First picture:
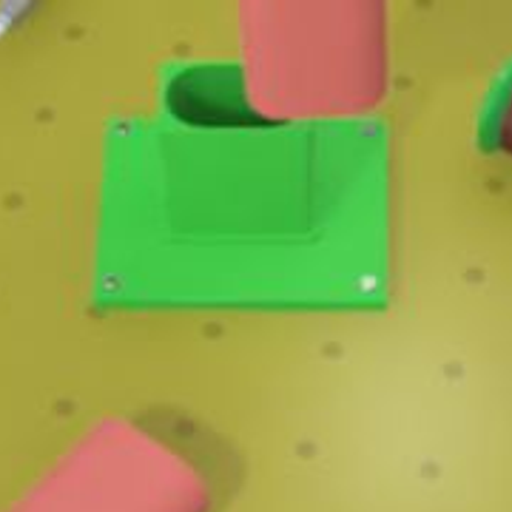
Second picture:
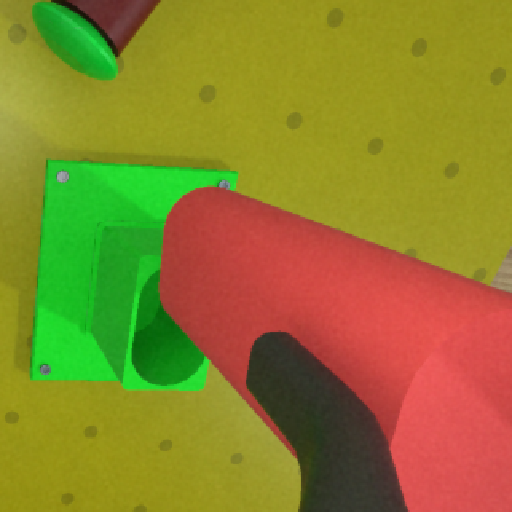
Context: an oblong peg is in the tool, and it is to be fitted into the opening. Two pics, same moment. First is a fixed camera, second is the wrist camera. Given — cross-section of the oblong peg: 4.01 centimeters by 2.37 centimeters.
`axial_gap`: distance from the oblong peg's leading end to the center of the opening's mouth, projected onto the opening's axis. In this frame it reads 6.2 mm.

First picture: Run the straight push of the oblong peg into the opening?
Not yet. Swing the oblong peg's rear end 2.2 deg right, pivoting on its tip. Roll it 4.7 deg clockwise, as seen from its rear end. Shift the oblong peg 23.1 mm left and 3.3 mm to the far side. Then guide it straight in.
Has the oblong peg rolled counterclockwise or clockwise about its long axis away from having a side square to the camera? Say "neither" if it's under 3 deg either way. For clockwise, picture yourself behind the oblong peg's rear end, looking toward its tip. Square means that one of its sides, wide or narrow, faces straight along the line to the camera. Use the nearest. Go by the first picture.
neither
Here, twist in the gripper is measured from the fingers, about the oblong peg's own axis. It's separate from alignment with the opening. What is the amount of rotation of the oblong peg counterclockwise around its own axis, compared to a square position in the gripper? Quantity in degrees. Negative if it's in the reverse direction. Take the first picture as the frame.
-0.1
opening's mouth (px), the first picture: (236, 95)
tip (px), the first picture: (317, 86)
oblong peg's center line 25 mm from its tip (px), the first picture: (313, 20)
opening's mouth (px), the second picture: (173, 326)
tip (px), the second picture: (202, 257)
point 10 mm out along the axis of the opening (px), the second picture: (186, 339)
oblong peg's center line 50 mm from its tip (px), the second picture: (305, 331)
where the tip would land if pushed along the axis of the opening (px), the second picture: (193, 252)
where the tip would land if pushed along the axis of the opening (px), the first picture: (317, 102)
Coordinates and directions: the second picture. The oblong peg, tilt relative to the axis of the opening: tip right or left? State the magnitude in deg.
right, 1.1 deg
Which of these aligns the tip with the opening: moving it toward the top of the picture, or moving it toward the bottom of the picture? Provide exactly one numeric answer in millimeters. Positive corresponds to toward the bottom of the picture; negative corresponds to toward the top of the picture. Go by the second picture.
23.0
